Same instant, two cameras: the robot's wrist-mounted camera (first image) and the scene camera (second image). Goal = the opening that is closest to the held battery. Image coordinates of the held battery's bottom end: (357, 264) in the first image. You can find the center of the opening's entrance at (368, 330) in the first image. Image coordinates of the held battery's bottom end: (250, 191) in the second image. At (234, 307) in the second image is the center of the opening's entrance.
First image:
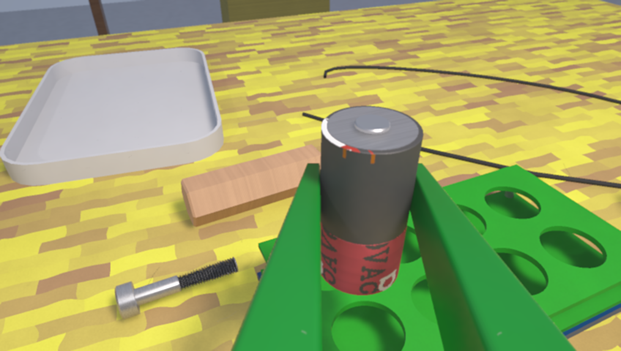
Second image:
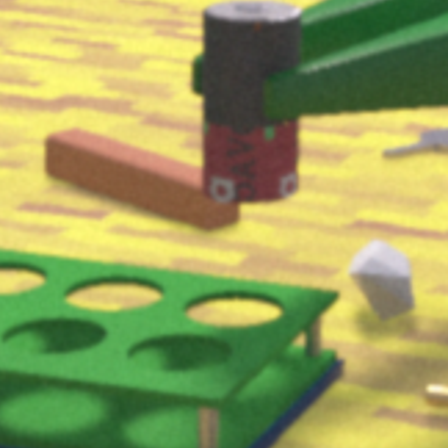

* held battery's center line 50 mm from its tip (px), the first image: (372, 126)
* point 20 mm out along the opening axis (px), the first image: (372, 294)
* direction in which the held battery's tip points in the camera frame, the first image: [-0.01, 0.82, 0.57]
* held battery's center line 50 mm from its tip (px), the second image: (251, 8)
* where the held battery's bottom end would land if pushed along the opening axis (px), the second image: (247, 313)
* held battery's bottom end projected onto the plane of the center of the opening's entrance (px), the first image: (352, 329)

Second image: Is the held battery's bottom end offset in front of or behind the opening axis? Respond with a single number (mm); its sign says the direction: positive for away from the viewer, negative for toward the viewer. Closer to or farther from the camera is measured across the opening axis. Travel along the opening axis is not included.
-4

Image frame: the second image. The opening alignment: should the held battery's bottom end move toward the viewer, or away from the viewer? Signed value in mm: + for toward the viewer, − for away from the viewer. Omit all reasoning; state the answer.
-4

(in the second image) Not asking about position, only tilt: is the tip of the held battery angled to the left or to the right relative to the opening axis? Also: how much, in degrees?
right, 0.7°
